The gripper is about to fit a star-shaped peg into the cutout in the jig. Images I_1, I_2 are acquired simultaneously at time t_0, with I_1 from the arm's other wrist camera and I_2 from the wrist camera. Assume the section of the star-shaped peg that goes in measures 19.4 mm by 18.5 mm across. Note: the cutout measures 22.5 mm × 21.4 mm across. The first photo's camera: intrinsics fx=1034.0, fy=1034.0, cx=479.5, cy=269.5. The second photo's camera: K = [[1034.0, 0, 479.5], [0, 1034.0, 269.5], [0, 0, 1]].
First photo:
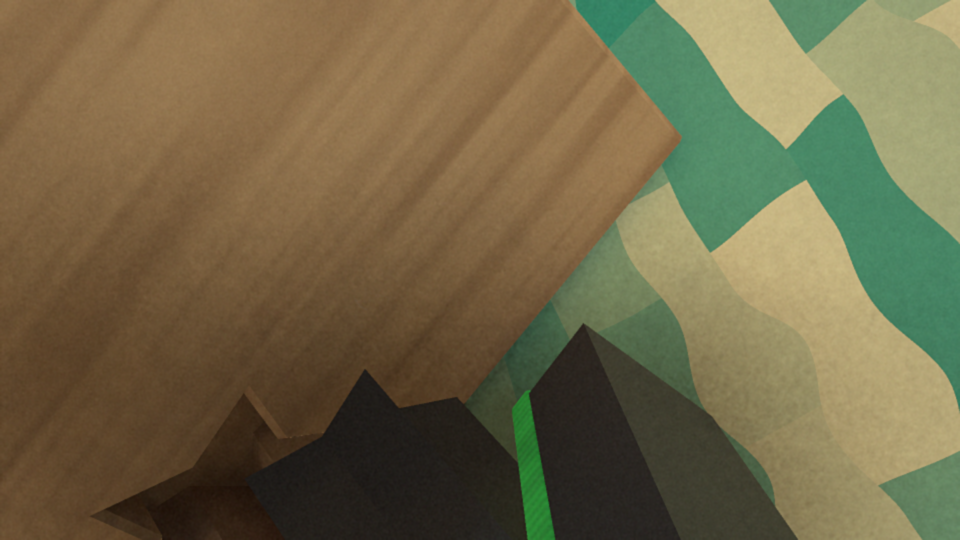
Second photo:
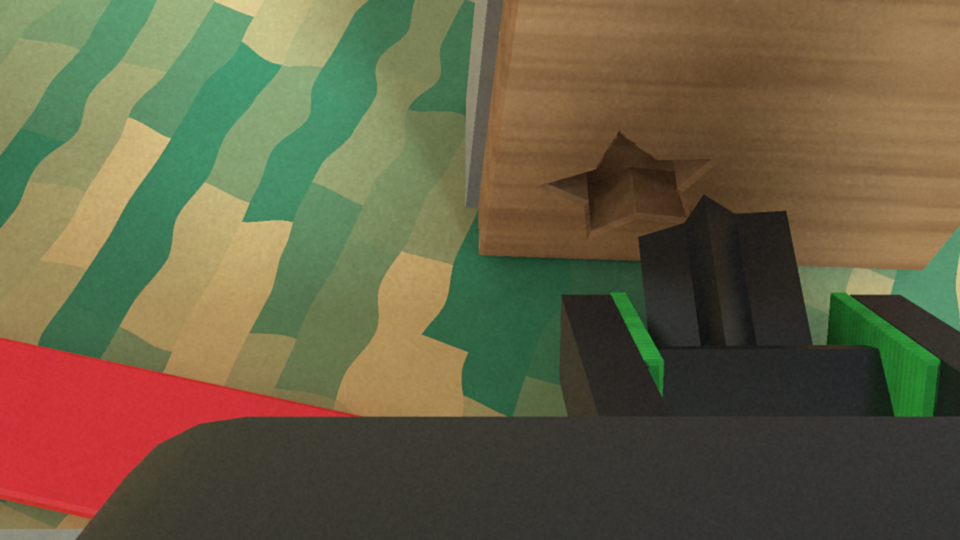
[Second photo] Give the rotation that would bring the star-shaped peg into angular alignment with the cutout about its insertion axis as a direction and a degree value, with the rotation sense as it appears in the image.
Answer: clockwise 4 deg
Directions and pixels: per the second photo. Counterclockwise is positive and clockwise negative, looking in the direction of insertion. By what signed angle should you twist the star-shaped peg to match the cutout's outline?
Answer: -4°
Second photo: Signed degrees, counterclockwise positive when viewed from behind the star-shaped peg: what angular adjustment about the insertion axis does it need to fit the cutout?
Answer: -4
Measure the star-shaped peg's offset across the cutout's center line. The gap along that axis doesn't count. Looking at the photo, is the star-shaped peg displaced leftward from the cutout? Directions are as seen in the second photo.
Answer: No
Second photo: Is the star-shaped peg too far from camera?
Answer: Yes
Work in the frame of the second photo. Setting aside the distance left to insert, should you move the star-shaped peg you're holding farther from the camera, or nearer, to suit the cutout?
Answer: Nearer
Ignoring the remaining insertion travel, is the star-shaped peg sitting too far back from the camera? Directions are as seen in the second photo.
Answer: Yes.
